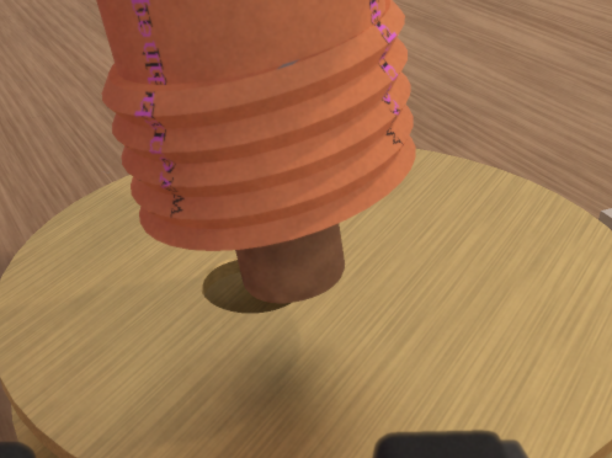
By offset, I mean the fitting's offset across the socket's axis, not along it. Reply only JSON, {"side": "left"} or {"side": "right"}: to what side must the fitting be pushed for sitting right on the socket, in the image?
{"side": "left"}
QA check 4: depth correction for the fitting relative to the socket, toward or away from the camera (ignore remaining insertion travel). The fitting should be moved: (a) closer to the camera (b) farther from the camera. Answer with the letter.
b
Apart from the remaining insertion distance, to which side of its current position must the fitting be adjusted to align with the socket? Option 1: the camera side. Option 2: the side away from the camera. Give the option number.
2
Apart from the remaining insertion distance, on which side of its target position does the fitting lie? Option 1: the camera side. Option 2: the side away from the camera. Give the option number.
1
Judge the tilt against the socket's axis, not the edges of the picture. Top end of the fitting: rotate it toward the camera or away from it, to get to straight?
Toward
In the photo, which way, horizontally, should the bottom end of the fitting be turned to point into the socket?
Left
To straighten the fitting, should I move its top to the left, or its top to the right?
Top to the right
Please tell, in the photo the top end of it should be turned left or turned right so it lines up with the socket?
right
